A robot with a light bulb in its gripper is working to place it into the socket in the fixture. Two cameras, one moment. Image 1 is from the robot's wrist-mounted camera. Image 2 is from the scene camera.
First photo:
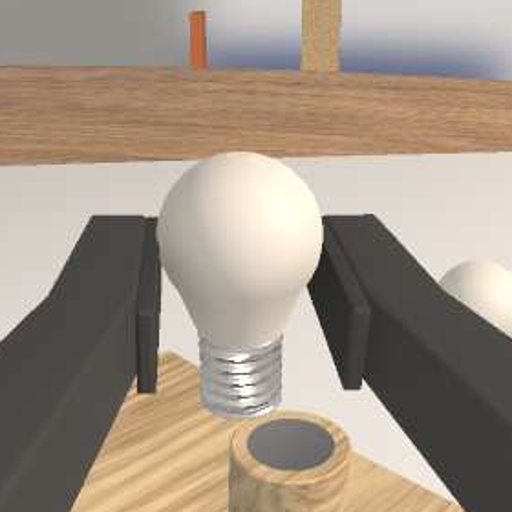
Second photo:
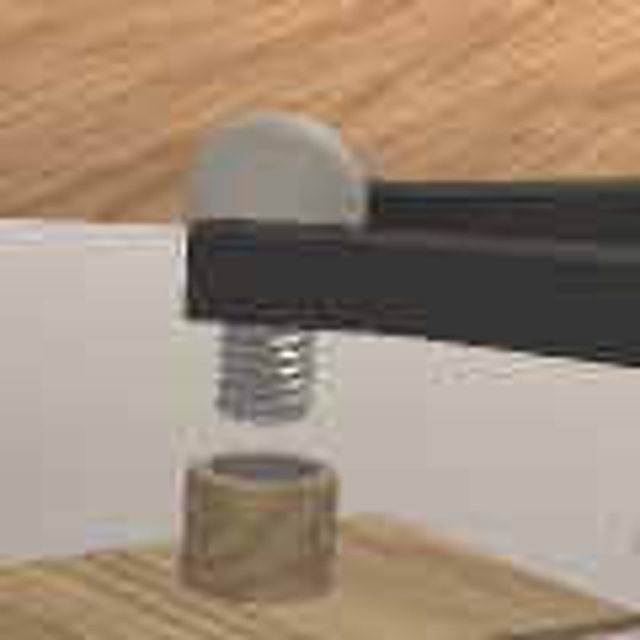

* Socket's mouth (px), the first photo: [290, 443]
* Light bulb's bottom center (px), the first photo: [240, 398]
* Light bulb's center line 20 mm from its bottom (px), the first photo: [240, 273]
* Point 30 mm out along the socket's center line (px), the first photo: [301, 264]
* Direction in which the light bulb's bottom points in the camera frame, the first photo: [0.04, 0.96, 0.29]
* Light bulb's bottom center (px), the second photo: [264, 412]
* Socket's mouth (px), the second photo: [262, 468]
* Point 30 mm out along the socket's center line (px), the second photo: [274, 228]
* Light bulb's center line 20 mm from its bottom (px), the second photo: [271, 249]
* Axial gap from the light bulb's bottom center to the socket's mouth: 9 mm
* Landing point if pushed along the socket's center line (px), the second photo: [260, 484]
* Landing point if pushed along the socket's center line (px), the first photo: [239, 447]

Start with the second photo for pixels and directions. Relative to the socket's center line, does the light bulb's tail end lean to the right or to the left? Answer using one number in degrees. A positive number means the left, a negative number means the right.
0

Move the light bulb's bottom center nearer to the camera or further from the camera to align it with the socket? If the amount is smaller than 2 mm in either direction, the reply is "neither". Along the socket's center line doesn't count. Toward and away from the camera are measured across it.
Further

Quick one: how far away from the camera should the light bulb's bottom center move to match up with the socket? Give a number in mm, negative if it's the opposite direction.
+8

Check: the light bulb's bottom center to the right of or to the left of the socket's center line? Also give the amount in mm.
0 mm

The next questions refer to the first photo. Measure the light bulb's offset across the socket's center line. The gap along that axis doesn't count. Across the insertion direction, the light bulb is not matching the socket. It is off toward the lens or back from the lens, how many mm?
Toward the lens, 2 mm.

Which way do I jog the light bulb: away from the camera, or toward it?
away
